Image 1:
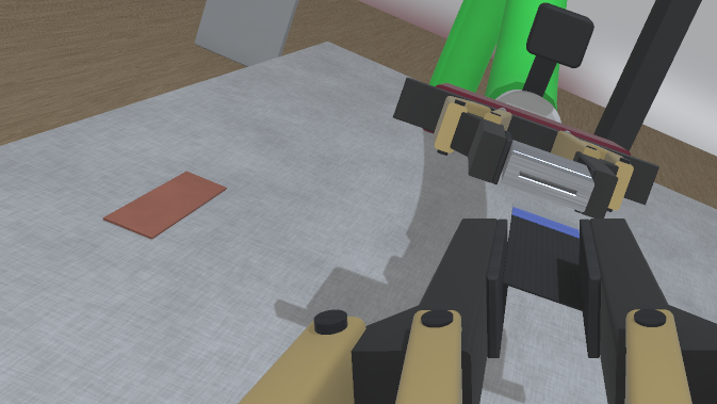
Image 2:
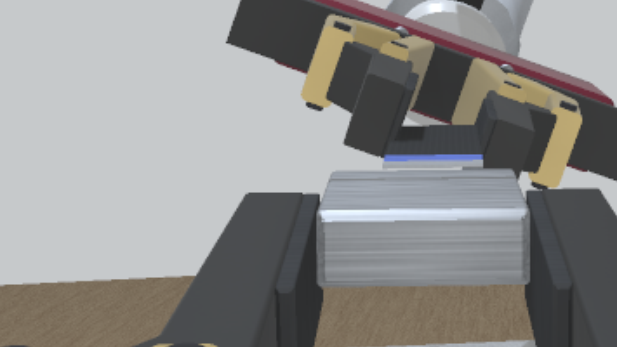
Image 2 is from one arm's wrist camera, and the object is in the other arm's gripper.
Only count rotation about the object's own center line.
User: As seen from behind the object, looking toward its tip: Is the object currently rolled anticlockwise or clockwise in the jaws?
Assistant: Clockwise

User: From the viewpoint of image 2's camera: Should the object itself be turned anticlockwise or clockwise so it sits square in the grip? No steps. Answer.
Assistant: Clockwise

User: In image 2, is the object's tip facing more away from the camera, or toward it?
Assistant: Toward
